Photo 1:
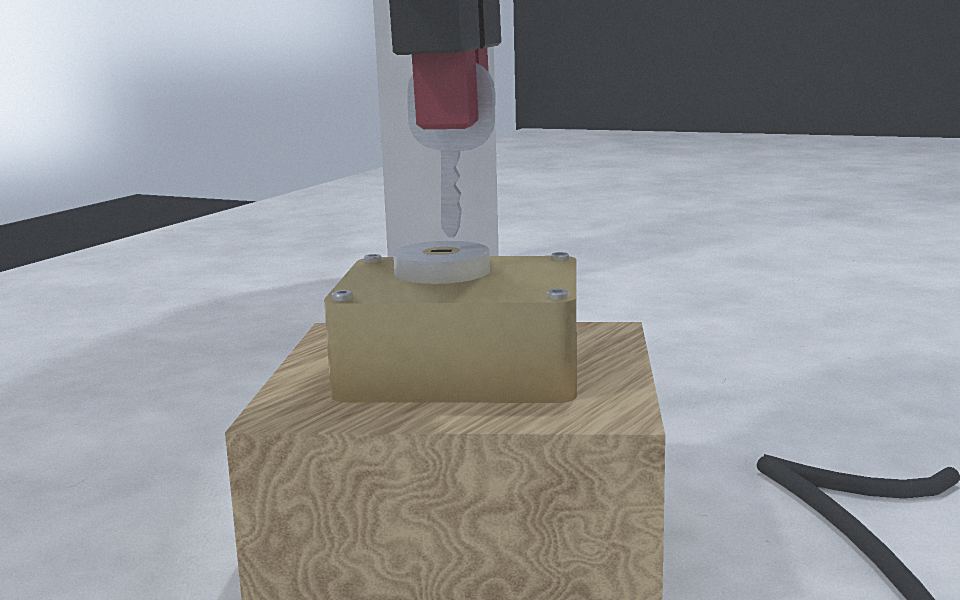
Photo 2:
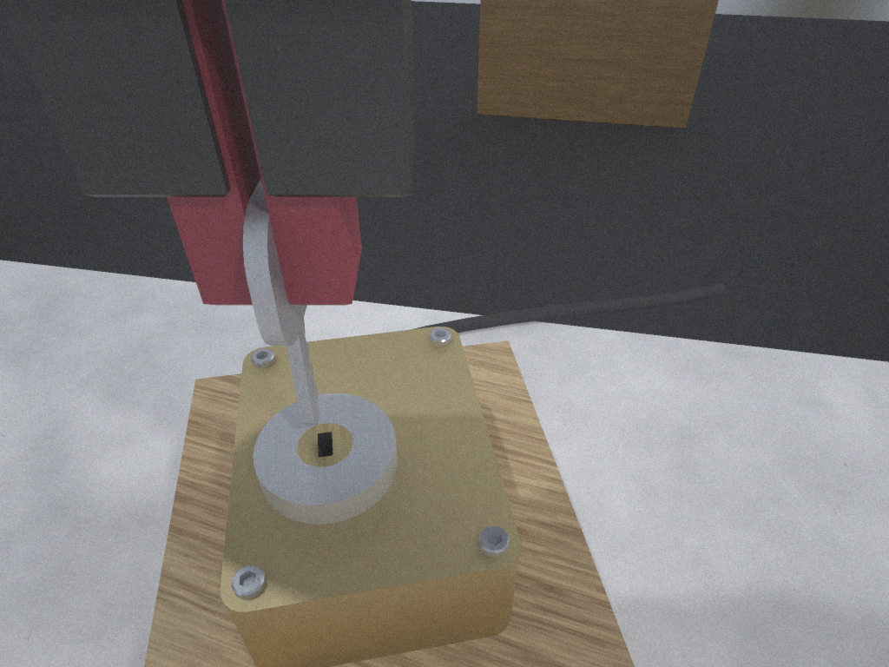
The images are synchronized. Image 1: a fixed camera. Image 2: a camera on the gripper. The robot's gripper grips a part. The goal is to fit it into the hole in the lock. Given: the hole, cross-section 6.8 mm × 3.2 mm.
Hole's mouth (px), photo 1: (441,250)
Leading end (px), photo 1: (451,236)
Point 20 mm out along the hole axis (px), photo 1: (439,189)
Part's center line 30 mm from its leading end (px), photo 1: (451,143)
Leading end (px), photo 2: (312,421)
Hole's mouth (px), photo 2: (325,444)
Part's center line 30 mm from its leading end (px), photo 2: (291,312)
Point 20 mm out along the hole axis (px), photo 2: (312,380)
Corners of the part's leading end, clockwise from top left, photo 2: (307,418), (319,418), (318,424), (305,424)
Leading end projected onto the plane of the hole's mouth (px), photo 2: (315,434)
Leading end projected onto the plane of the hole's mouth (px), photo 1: (452,249)
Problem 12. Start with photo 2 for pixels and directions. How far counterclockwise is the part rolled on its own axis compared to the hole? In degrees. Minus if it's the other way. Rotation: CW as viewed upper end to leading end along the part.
-10.2
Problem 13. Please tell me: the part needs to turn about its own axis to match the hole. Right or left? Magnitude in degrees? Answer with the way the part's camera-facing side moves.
Right, 10.2°
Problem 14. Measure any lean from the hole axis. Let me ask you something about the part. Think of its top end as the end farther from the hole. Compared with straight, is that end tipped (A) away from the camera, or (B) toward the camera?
A
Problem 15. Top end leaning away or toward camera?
away
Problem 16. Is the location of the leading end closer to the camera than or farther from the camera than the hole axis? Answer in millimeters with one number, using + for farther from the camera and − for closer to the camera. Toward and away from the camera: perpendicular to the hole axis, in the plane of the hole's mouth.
3.5
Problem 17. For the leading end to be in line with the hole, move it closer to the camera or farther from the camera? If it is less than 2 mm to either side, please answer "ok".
Closer
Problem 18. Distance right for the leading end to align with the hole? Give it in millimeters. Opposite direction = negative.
1.6
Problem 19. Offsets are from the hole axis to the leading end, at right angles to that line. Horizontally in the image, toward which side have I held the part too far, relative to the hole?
The left.
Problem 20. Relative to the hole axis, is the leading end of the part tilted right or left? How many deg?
Left, 1.2°
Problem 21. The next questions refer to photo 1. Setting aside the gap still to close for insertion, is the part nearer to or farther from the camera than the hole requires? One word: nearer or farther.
farther
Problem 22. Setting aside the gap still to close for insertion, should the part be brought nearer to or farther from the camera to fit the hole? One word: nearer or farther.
nearer
